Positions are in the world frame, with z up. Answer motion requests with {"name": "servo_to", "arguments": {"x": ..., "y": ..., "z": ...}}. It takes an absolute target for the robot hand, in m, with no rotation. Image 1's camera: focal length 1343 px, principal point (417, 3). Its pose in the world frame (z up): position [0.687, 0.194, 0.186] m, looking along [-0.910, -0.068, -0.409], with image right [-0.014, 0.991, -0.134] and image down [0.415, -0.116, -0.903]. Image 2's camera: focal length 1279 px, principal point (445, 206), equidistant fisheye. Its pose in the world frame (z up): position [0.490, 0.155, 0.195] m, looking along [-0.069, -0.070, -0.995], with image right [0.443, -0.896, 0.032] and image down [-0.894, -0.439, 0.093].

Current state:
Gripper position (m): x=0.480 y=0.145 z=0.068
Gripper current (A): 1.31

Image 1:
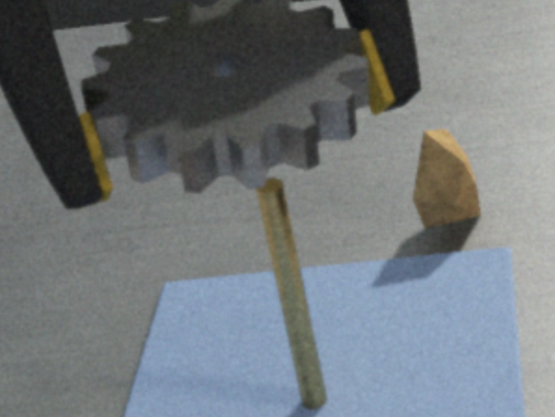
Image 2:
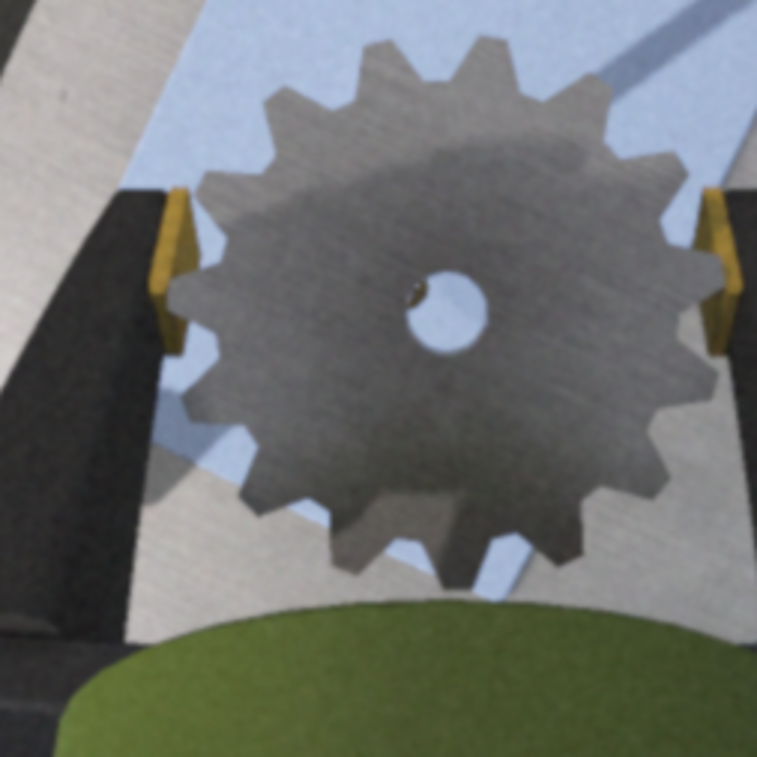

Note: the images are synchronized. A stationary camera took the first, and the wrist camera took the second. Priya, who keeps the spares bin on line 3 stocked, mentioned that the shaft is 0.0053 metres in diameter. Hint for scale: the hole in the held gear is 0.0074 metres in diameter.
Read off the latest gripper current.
1.31 A

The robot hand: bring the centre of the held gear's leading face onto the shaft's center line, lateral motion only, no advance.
{"name": "servo_to", "arguments": {"x": 0.478, "y": 0.148, "z": 0.068}}

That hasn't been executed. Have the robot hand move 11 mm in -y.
{"name": "servo_to", "arguments": {"x": 0.480, "y": 0.134, "z": 0.068}}
